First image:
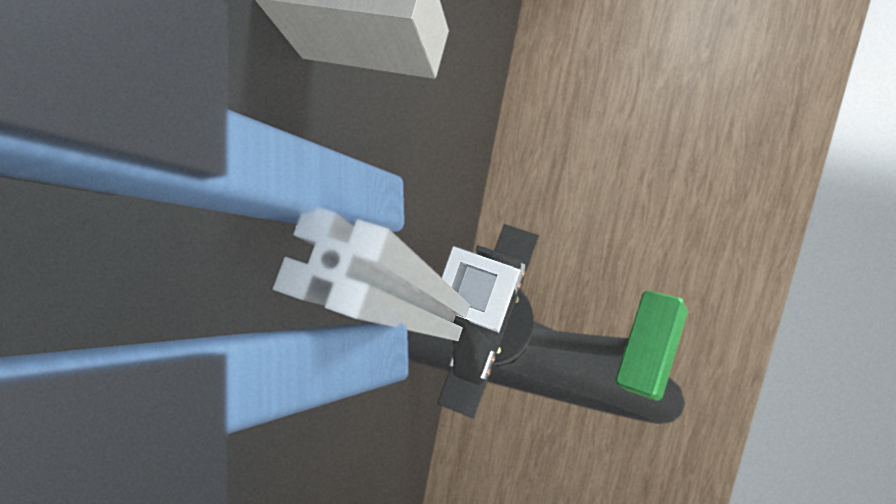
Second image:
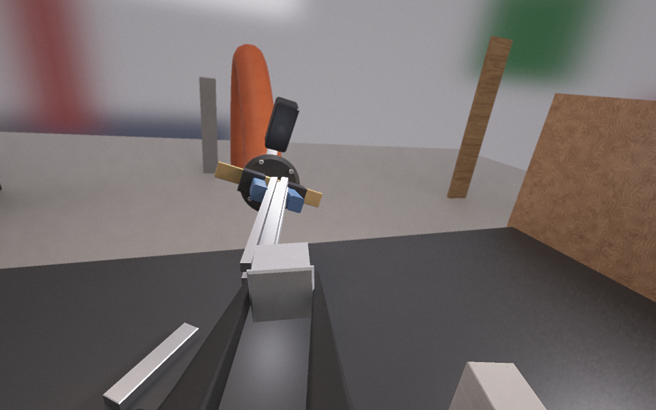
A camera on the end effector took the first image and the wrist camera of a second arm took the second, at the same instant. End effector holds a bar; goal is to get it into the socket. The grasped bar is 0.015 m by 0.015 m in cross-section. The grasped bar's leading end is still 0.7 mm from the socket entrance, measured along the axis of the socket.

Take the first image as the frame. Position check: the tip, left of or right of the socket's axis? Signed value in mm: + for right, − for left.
-10

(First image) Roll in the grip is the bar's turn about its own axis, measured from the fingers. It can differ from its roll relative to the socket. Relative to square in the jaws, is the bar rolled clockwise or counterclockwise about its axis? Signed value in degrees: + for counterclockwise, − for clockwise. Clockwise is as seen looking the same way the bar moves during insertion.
-20

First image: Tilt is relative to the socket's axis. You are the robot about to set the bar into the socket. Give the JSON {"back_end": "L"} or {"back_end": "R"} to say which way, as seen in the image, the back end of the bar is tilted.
{"back_end": "R"}

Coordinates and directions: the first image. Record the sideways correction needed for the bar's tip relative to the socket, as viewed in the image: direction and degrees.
Right, 2°

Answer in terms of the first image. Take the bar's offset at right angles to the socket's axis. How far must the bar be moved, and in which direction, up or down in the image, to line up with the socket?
12 mm up

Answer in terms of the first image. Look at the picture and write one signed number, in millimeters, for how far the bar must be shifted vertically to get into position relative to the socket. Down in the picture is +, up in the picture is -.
-12 mm

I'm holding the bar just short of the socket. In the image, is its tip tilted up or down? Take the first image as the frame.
Down

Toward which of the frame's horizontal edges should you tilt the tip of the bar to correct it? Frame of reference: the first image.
Toward the top edge
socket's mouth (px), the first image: (472, 286)
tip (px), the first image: (446, 316)
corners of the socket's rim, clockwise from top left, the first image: (460, 261), (497, 274), (484, 312), (447, 299)
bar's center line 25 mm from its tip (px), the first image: (436, 311)
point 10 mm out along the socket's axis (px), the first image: (469, 285)
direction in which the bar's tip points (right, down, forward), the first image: [0.14, 0.19, 0.97]
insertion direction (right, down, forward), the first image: [0.17, 0.13, 0.98]
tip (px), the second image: (255, 275)
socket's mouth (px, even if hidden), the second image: (283, 265)
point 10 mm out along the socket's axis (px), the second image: (283, 254)
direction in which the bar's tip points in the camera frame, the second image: [0.04, 0.41, -0.91]
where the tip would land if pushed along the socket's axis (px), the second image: (255, 276)
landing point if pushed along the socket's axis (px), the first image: (446, 316)
